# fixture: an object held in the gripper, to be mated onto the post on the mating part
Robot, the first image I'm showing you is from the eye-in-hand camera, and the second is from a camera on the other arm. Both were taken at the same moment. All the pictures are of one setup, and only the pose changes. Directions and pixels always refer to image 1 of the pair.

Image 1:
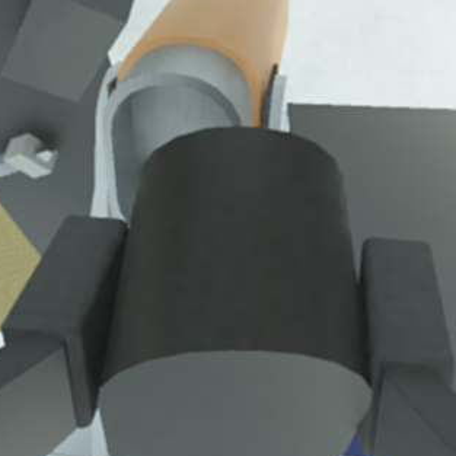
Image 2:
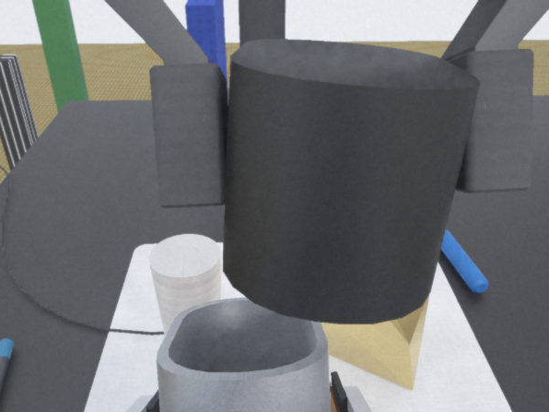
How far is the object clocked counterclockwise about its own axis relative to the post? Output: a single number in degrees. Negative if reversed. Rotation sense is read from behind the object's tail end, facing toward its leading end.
-5
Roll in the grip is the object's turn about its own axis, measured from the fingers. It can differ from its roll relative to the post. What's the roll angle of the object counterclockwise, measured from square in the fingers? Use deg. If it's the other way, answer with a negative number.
-6

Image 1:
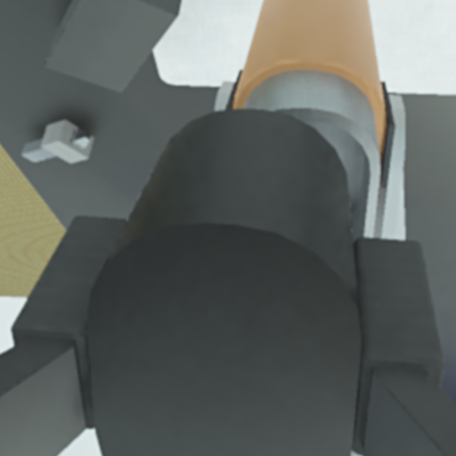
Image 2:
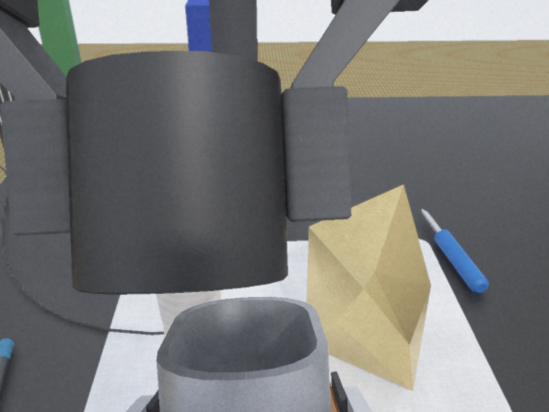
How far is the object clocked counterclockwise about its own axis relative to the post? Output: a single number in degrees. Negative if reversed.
0
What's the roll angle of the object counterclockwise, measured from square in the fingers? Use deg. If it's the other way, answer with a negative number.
0

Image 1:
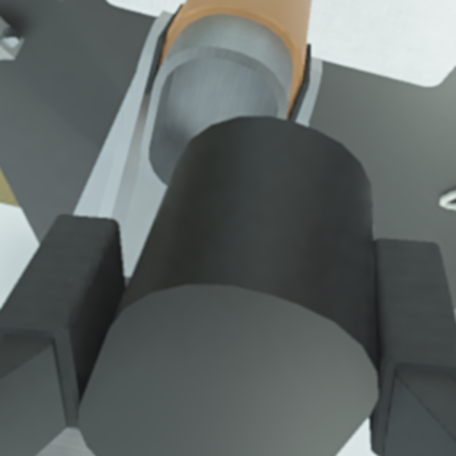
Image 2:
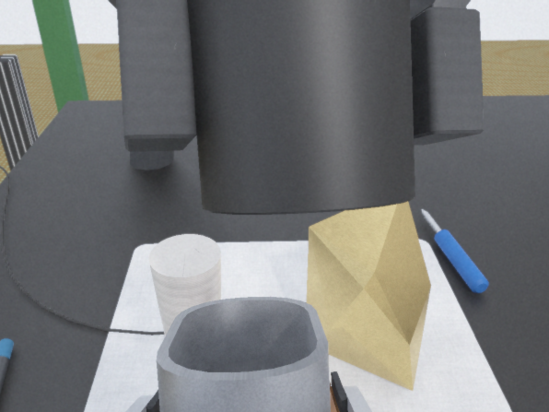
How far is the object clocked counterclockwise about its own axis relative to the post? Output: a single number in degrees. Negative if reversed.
-6
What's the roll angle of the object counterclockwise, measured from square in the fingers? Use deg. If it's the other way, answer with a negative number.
-20

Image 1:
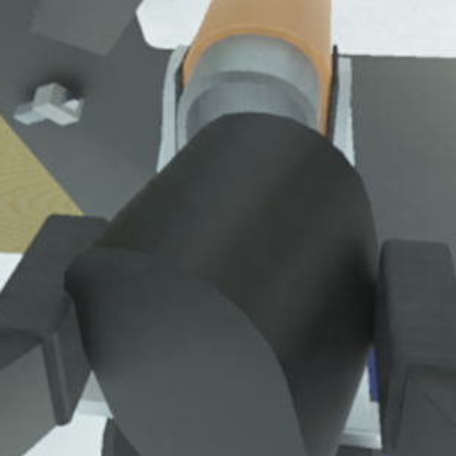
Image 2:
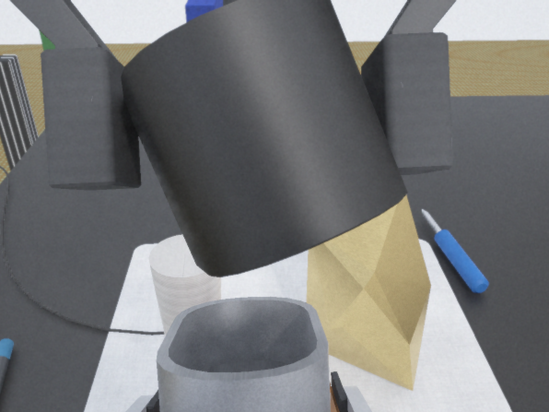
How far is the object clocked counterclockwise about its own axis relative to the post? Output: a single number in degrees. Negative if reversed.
+14
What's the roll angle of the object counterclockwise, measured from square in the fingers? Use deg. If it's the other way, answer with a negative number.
+14

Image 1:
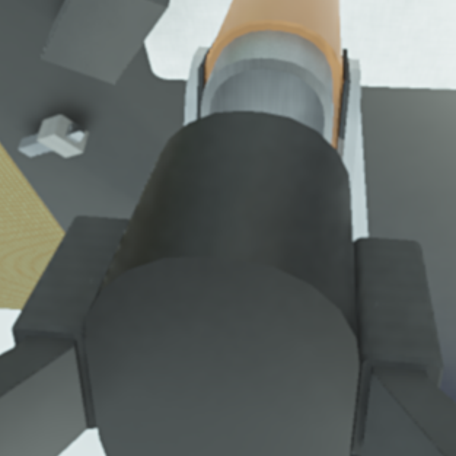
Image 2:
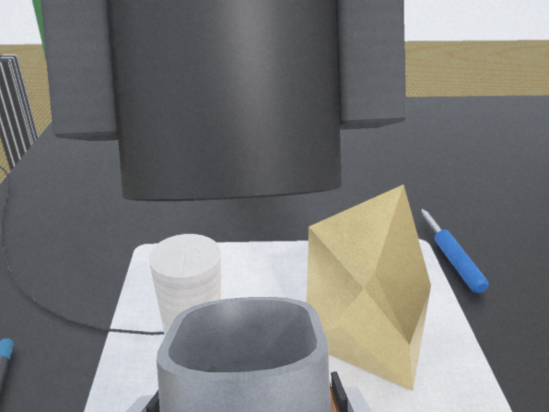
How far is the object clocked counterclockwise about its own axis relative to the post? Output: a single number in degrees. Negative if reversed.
0
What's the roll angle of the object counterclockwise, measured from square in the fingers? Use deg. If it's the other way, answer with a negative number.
0

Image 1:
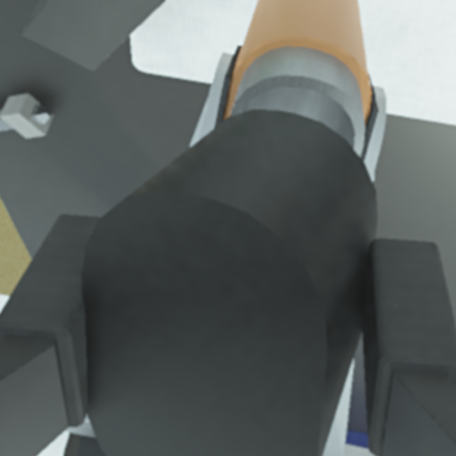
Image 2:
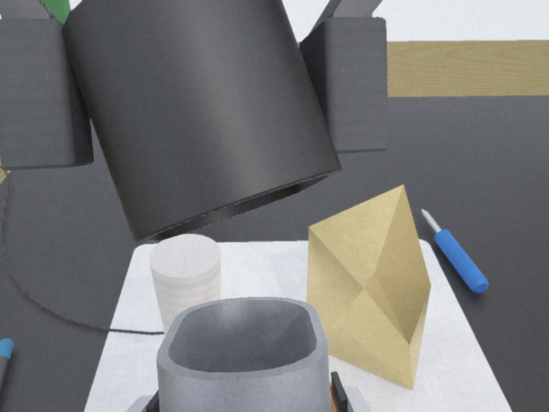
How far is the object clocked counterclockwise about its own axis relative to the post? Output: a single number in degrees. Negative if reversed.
+9
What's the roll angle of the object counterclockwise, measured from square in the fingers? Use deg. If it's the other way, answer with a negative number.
-1
